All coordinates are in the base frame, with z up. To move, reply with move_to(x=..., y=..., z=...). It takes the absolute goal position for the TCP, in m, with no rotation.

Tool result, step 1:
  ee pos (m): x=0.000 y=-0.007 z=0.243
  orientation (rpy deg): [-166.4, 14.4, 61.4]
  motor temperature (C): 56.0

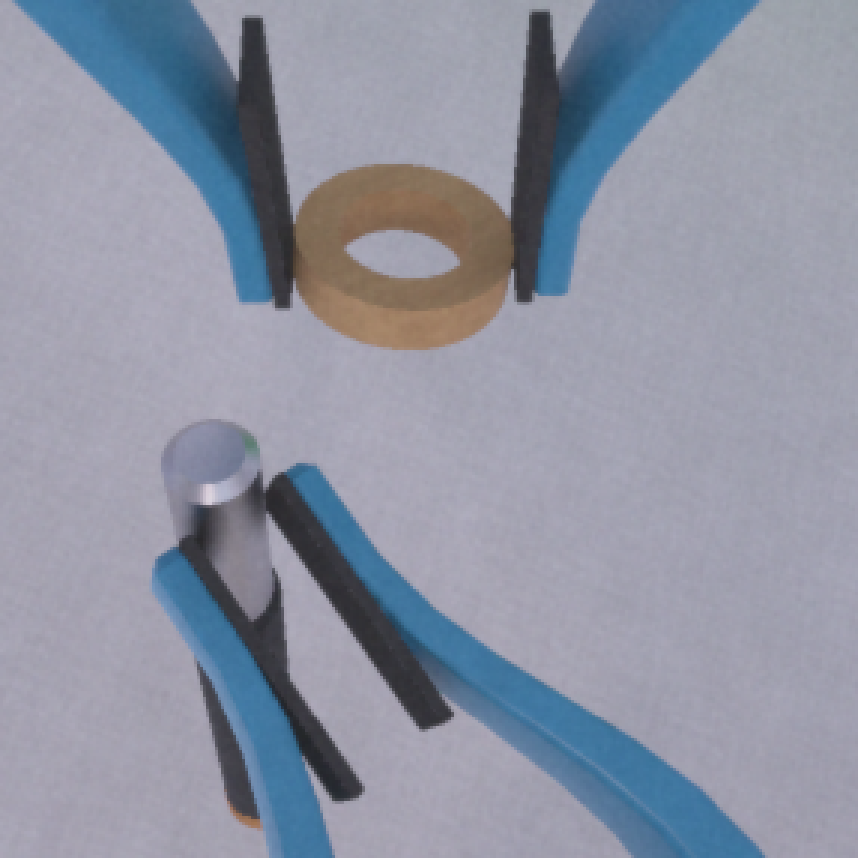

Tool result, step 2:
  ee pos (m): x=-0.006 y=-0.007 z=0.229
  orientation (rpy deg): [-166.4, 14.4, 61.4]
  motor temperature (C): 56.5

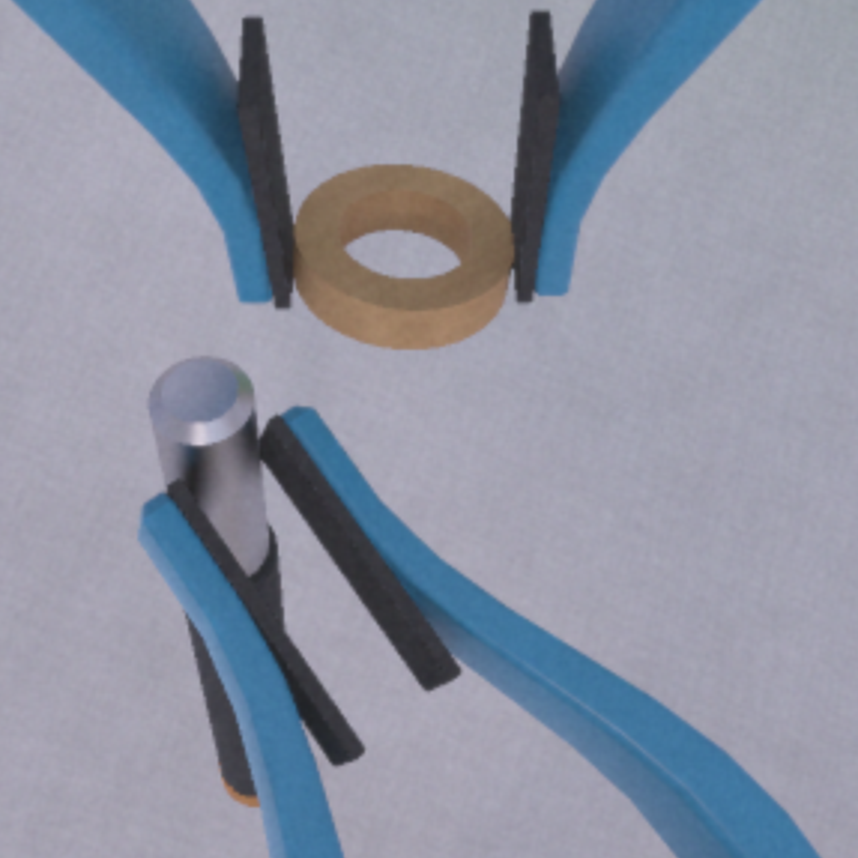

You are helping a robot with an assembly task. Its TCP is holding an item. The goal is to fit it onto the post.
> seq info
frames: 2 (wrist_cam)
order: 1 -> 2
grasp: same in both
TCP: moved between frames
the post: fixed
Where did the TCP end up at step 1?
x=0.000 y=-0.007 z=0.243
